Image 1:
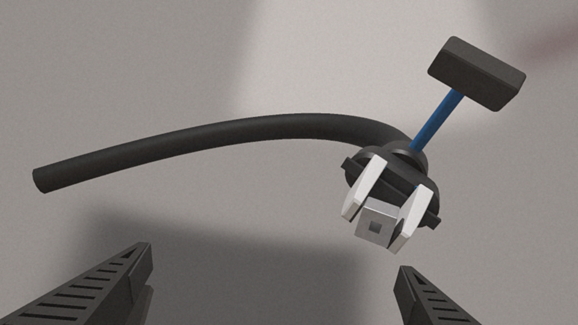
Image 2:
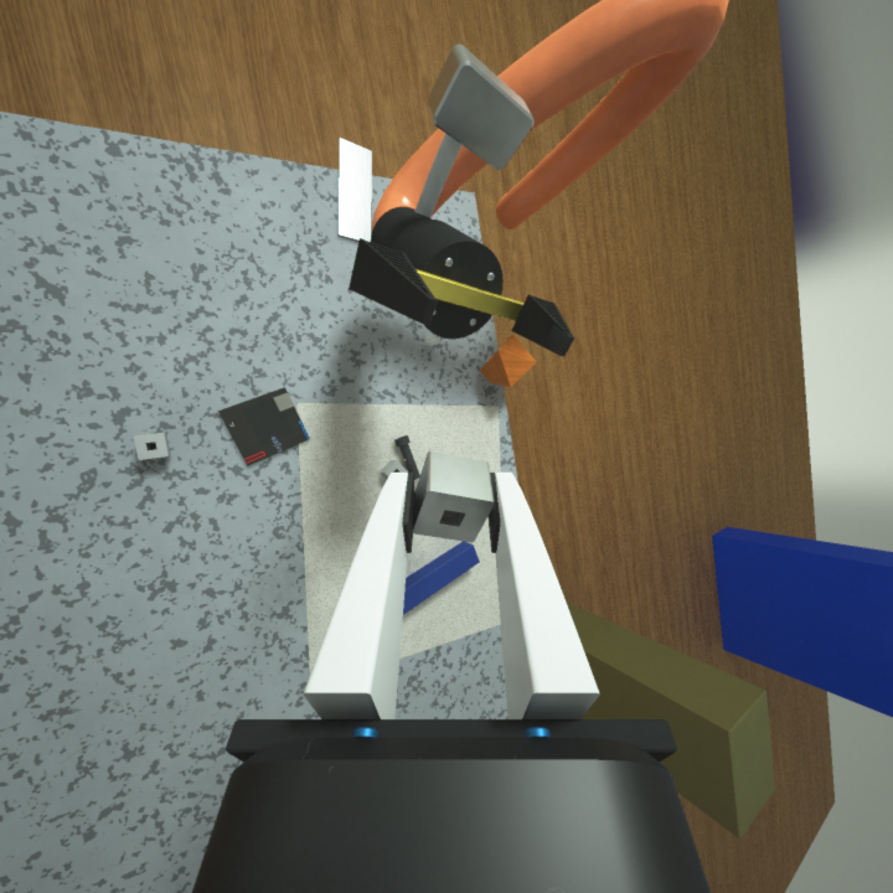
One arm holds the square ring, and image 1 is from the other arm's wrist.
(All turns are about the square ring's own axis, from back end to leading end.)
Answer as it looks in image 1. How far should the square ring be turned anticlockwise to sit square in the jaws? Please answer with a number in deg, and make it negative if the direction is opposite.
-16

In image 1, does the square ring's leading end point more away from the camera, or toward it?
toward

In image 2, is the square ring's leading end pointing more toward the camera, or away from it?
away
